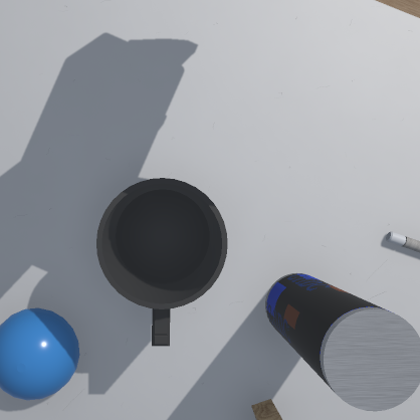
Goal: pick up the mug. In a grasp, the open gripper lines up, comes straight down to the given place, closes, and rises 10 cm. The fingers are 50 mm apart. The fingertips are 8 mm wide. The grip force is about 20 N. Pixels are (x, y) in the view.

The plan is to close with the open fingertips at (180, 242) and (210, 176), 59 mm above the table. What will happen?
It's held firmly, and lifts cleanly.
